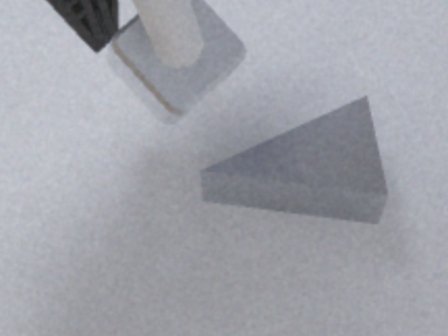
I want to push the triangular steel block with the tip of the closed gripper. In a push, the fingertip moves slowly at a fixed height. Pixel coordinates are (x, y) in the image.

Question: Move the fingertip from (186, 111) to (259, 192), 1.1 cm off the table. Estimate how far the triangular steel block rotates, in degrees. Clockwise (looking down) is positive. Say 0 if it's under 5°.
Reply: -20
